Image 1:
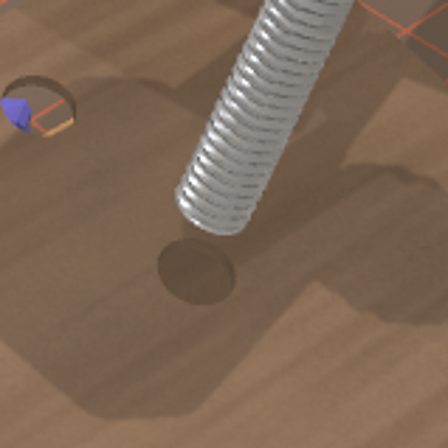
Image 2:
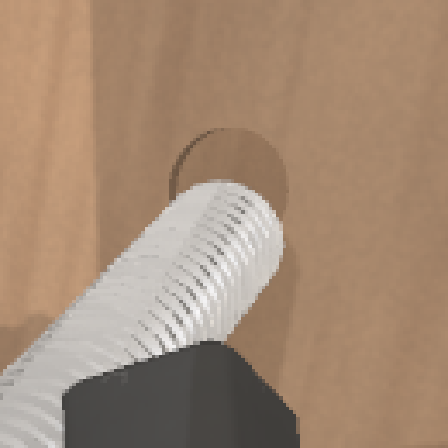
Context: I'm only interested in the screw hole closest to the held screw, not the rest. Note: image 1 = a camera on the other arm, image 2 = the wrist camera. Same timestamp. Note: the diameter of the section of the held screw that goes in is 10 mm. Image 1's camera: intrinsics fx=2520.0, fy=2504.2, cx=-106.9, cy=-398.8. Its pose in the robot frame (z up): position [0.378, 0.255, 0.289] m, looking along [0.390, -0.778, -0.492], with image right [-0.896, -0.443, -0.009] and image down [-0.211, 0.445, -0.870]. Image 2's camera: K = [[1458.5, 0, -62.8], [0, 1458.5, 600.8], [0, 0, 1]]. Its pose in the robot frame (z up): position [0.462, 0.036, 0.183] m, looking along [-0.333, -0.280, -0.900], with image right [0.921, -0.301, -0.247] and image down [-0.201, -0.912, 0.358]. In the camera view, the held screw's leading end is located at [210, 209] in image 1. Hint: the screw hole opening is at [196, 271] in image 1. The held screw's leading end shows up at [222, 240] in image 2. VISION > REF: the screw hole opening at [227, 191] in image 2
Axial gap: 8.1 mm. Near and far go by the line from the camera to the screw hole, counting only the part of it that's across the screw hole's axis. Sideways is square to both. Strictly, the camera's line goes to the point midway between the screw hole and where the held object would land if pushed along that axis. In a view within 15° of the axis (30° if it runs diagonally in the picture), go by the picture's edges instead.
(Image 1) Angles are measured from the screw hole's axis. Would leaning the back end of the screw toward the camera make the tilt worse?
No
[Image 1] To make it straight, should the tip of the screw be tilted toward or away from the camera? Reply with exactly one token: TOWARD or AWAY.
AWAY
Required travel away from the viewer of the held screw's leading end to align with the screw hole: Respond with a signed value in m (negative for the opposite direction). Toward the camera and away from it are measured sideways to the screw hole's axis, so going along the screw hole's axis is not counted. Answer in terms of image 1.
-0.0037
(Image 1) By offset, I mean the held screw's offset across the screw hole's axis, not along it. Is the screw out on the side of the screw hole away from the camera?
Yes
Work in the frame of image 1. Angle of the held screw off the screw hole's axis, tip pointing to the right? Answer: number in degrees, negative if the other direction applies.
-5
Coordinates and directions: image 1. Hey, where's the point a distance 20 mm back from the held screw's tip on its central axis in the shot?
[265, 92]
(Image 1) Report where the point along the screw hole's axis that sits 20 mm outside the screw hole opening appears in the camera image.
[230, 175]
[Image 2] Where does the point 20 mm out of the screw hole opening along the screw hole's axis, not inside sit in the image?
[145, 210]
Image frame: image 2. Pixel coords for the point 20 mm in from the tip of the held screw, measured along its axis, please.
[138, 337]
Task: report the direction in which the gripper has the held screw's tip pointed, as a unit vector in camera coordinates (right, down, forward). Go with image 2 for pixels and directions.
[0.43, -0.52, 0.74]
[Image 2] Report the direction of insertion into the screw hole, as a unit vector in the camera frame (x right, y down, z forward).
[0.46, -0.30, 0.84]
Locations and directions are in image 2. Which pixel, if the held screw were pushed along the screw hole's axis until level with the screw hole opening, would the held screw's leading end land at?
[251, 230]
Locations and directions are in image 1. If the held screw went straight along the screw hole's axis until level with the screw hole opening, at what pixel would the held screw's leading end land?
[197, 247]
